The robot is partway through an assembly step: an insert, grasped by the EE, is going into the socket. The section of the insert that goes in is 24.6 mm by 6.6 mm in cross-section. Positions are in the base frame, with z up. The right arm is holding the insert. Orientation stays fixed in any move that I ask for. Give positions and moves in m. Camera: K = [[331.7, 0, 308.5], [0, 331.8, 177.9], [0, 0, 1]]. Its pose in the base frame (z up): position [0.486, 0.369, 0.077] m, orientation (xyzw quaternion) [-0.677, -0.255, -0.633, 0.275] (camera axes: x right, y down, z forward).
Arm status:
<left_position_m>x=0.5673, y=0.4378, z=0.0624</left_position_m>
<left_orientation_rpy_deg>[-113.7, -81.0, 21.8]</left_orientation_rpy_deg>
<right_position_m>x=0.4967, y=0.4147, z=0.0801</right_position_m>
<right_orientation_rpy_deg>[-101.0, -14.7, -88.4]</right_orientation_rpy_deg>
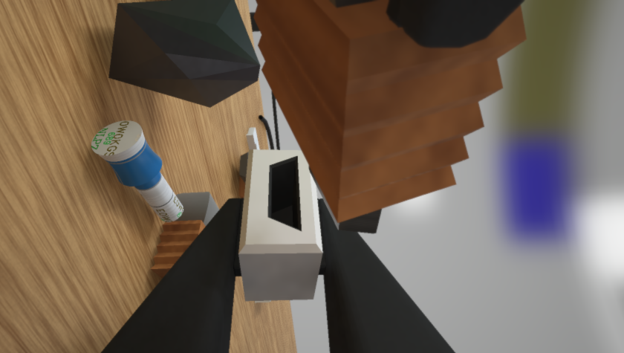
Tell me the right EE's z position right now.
0.0801 m
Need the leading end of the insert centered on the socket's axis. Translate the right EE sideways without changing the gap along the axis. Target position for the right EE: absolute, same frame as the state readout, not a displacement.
x=0.4950, y=0.4267, z=0.0683
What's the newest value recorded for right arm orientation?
[-101.0, -14.7, -88.4]
